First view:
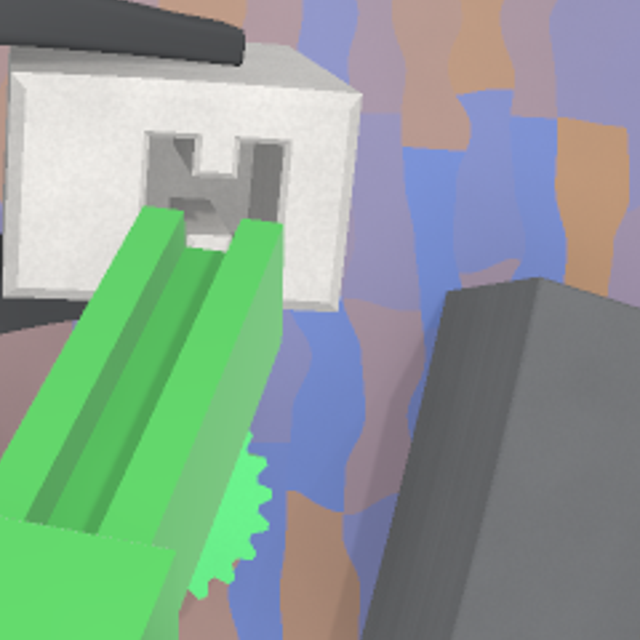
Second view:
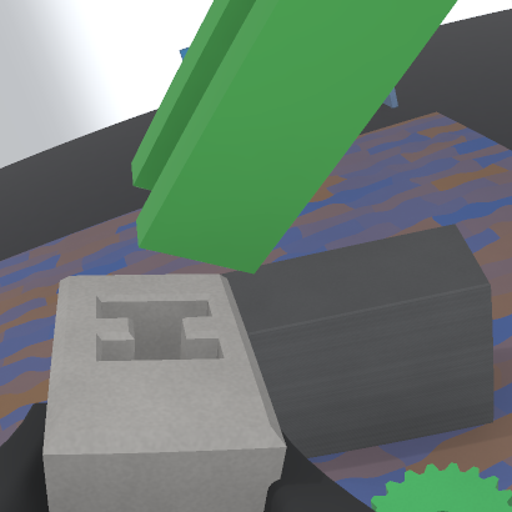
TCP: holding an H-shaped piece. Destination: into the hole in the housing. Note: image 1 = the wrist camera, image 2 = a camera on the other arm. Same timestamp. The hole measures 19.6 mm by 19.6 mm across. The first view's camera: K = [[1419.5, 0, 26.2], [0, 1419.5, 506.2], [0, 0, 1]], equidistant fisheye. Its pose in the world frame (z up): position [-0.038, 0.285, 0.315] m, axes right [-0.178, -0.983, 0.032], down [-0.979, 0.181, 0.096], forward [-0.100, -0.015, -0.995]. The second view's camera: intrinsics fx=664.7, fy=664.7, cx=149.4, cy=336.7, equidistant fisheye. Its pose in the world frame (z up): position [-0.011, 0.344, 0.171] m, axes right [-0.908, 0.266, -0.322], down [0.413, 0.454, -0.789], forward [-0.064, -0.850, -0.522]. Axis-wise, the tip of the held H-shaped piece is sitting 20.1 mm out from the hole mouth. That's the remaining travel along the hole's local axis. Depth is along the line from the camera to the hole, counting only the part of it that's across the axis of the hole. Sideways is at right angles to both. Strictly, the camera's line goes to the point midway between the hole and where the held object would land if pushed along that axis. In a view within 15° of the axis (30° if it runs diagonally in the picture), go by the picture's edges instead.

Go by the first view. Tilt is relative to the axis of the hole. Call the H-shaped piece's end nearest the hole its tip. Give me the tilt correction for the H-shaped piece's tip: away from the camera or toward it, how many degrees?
Away from the camera, 6°

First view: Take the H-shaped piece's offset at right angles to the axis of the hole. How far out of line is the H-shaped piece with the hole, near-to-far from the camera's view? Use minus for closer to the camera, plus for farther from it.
+2.1 mm

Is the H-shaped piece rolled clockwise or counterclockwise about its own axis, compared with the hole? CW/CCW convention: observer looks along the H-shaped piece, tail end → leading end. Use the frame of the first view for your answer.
Counterclockwise

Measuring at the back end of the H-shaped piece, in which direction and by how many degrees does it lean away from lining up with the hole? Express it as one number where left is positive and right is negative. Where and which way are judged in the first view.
+28°

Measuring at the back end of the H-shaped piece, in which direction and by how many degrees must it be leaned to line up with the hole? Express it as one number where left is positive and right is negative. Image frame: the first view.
-28°

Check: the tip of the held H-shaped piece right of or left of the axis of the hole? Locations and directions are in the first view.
Left

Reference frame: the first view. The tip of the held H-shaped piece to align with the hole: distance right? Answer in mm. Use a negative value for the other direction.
4.0
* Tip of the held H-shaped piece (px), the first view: [215, 271]
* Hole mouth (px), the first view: [212, 208]
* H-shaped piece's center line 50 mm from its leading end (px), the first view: [95, 530]
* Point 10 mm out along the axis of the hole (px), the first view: [223, 225]
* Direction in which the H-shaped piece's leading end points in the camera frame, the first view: [0.35, -0.67, 0.66]
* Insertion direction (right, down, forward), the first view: [-0.02, -0.43, 0.90]
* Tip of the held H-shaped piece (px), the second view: [189, 219]
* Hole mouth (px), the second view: [159, 324]
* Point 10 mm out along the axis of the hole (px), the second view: [160, 271]
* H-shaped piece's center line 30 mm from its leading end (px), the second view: [285, 62]
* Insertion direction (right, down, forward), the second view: [-0.02, 0.85, 0.53]
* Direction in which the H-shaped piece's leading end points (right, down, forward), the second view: [-0.37, 0.56, 0.74]
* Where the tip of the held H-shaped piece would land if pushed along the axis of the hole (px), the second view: [183, 330]
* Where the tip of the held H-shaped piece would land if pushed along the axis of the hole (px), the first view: [195, 233]

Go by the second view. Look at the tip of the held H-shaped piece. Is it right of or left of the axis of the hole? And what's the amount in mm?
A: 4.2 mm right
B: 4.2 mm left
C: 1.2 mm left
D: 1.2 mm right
A

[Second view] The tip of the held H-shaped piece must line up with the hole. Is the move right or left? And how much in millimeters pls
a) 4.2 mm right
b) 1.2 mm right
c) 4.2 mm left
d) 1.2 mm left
c
